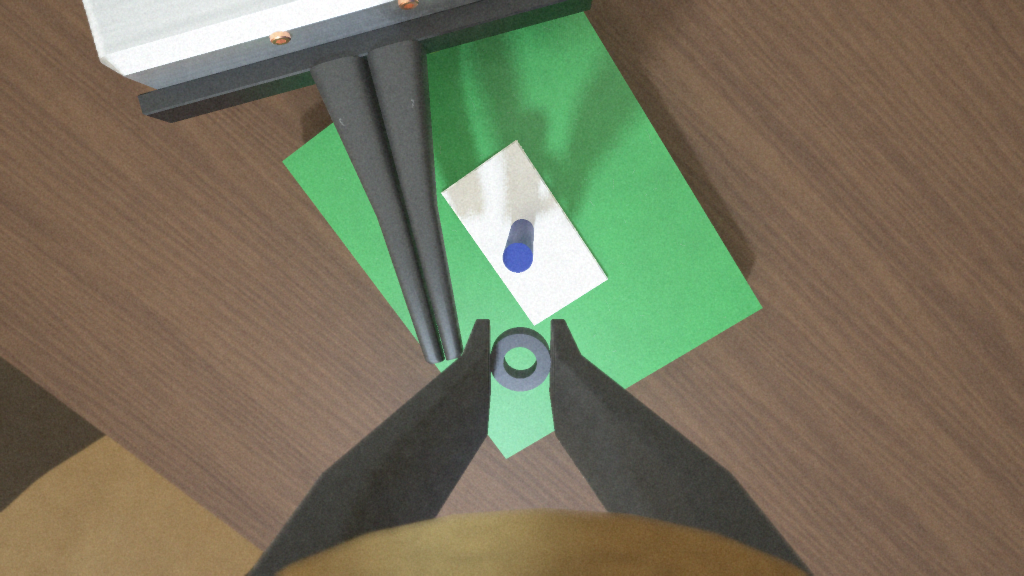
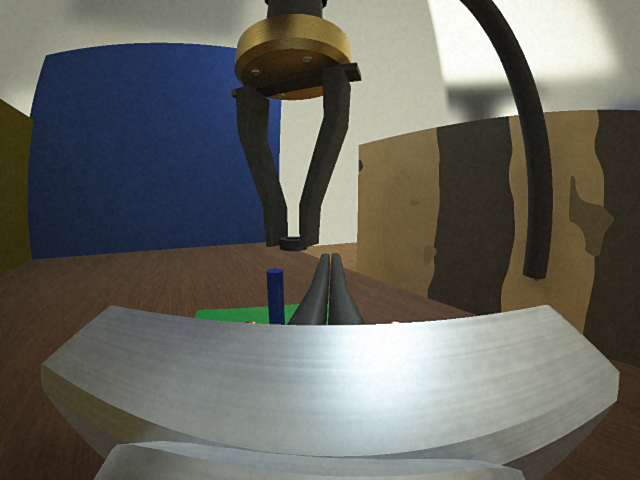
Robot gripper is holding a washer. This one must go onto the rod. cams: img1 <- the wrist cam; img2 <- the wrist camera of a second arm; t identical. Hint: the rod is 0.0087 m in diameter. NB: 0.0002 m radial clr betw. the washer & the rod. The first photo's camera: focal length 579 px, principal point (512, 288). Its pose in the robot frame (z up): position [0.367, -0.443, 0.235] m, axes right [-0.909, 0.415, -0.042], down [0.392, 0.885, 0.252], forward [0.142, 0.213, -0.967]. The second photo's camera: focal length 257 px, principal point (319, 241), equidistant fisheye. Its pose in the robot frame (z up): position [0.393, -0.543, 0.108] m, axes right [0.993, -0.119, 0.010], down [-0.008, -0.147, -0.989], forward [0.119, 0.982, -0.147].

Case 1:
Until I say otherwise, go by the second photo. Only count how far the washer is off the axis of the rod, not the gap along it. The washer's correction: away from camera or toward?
Toward the camera.

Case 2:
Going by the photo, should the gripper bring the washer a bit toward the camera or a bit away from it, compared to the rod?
A bit toward the camera, 24.5 mm.

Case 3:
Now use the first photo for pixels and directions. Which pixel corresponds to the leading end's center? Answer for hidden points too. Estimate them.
(520, 354)

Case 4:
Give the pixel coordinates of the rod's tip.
(517, 257)

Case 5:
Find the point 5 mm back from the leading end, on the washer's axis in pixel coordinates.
(520, 361)

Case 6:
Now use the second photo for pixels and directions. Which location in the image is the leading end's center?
(293, 248)

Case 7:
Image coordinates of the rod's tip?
(274, 270)

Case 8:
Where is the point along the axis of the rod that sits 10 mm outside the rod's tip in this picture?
(274, 251)

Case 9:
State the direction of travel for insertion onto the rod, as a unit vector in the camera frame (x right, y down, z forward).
[-0.01, 0.99, 0.15]

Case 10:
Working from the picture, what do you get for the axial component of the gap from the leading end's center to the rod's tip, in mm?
6.9 mm

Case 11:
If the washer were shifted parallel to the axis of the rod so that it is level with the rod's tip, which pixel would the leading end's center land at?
(293, 260)

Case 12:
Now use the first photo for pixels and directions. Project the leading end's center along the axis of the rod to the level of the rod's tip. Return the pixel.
(521, 346)

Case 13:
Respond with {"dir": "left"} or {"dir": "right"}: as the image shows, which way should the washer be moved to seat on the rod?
{"dir": "left"}

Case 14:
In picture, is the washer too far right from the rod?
Yes
